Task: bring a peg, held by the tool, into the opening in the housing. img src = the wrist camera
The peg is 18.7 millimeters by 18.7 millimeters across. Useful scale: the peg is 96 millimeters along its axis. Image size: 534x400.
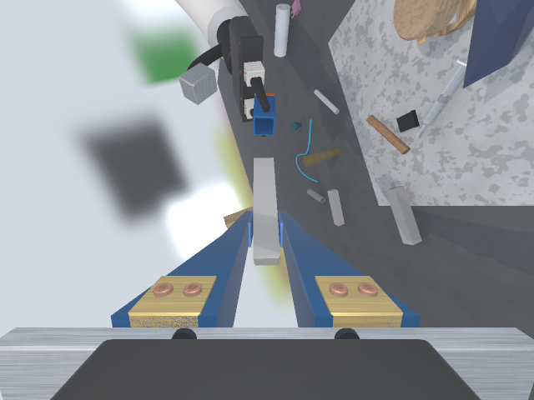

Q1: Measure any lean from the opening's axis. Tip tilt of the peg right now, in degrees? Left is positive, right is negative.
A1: +2°

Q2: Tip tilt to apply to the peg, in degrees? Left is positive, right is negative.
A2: -2°

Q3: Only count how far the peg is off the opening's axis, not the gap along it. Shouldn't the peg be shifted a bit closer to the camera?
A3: Yes
